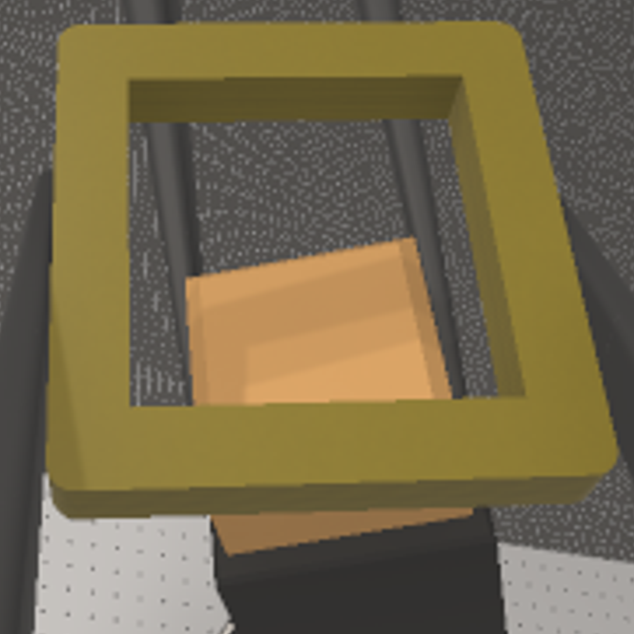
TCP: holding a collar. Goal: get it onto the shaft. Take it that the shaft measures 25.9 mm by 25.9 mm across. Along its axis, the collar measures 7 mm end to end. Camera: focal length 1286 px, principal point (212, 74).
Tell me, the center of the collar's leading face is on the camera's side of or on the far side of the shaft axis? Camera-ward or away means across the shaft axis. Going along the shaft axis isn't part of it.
Camera's side
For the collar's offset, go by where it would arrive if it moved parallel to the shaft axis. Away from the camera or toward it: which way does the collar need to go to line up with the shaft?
away
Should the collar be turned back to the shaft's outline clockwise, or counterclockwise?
counterclockwise
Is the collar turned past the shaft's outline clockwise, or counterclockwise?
clockwise
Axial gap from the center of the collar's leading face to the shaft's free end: 1.8 cm
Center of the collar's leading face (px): (303, 265)
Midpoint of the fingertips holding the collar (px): (289, 187)
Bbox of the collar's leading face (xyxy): [50, 65, 596, 521]
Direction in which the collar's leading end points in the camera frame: [-0.05, 0.58, 0.81]
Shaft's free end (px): (310, 346)
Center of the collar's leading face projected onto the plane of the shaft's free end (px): (329, 368)
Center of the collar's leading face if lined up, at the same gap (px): (283, 243)
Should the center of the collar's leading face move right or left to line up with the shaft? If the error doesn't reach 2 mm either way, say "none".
none
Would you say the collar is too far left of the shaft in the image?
No
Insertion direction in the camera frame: [0.20, 0.70, 0.69]
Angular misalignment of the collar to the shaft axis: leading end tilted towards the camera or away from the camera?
Away
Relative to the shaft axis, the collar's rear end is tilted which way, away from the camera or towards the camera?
Towards
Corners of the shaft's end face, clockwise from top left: (199, 279), (398, 243), (438, 423), (214, 462)
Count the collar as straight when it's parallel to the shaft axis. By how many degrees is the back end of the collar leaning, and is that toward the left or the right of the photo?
12°, toward the right.
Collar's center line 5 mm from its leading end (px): (308, 239)
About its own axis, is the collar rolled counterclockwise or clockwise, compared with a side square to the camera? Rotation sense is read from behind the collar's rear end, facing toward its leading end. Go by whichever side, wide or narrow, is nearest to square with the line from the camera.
Counterclockwise
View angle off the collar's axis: 28 deg
